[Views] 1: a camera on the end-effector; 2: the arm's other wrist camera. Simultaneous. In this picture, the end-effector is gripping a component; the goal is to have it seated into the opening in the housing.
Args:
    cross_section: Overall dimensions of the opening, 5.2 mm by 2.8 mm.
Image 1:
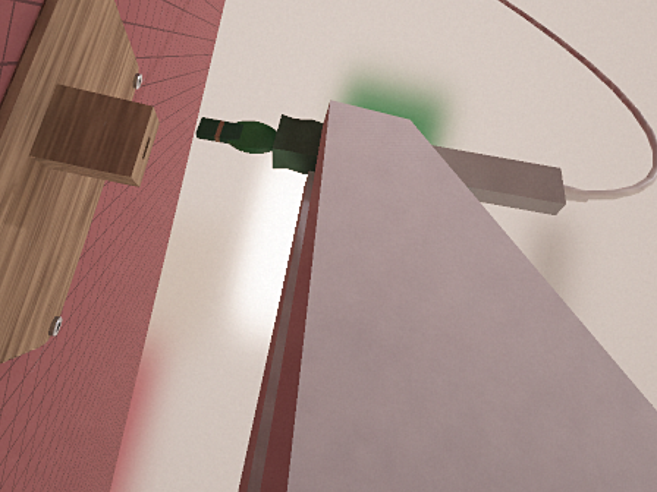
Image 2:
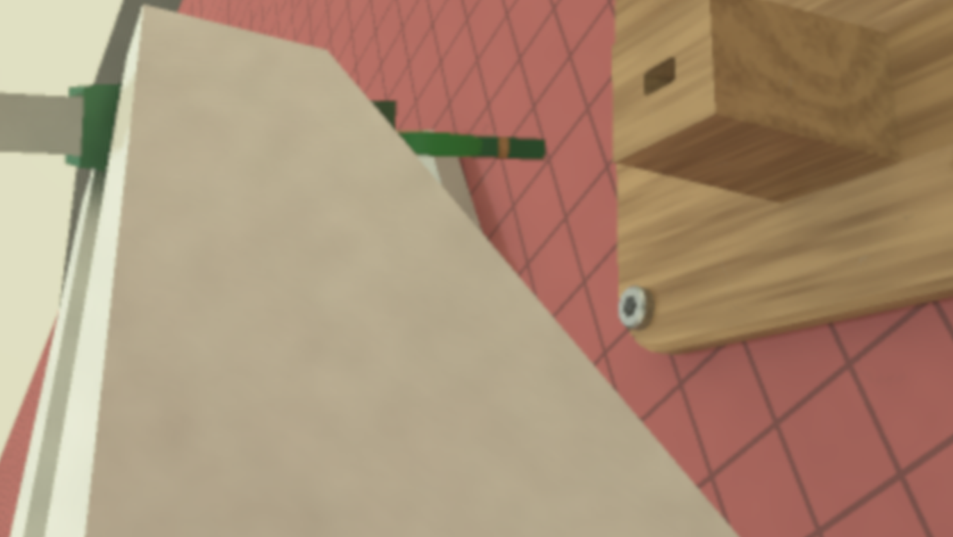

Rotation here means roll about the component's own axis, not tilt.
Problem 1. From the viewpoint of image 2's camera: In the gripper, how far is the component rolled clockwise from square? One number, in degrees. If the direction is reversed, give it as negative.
-30
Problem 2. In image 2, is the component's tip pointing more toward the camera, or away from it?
Away
